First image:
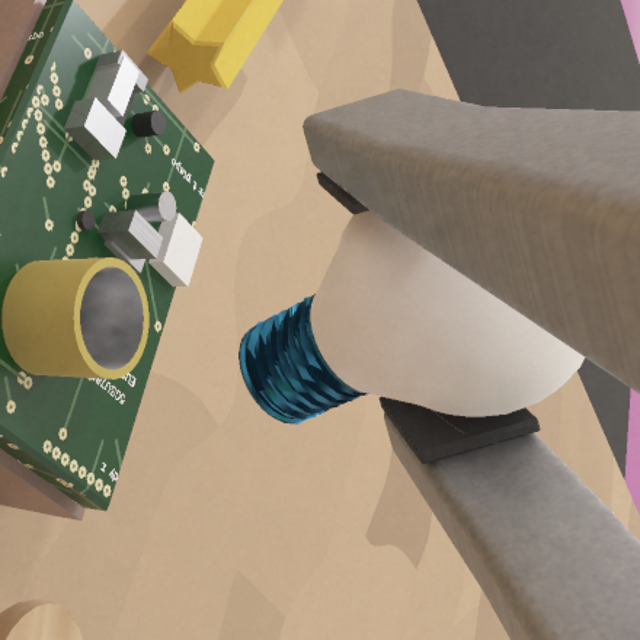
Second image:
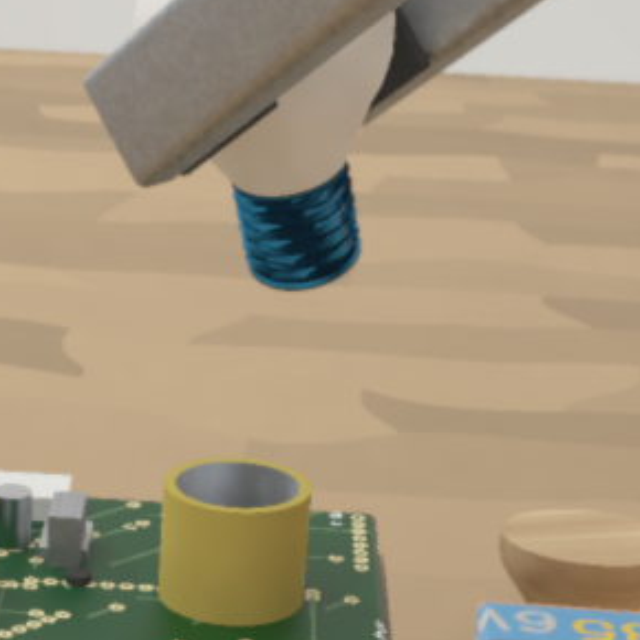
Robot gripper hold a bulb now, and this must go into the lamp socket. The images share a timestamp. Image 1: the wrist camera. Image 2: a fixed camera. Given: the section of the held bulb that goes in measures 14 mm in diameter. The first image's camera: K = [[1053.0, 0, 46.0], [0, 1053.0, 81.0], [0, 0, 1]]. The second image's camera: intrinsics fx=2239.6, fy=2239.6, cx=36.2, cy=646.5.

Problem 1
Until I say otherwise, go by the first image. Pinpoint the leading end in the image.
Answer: (275, 374)
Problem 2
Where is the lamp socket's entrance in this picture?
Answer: (112, 317)
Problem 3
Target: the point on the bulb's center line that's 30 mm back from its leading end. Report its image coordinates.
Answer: (453, 290)
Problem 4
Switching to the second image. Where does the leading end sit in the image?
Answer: (304, 258)
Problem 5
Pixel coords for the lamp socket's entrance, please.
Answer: (237, 484)
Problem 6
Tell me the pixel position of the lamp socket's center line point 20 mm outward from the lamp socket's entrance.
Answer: (247, 328)
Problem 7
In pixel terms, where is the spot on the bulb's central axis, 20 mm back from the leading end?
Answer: (278, 115)
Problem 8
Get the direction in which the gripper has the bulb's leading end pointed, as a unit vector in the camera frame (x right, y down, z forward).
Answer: [0.23, 0.69, 0.69]
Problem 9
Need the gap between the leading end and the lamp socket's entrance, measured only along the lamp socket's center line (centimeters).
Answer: 2.79 cm
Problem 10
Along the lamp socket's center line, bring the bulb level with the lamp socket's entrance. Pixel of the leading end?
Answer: (288, 476)
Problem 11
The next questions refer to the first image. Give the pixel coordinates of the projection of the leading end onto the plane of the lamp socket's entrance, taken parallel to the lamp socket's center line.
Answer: (114, 366)
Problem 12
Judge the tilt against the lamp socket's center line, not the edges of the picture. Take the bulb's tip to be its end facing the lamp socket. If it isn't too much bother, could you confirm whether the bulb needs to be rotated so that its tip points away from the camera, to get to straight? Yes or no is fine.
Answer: No
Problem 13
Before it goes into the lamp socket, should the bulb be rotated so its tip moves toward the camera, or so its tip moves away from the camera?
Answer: It should be rotated so its tip moves toward the camera.
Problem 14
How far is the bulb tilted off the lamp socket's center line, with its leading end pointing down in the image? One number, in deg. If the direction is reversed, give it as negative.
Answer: 20
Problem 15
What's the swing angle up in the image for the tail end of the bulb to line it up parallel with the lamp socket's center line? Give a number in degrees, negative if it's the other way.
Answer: -20
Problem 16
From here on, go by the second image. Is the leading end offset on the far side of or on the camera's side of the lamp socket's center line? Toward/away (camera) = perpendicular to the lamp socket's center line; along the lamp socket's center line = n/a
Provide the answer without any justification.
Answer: far side
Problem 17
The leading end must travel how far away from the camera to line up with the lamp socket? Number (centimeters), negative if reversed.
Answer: -0.38
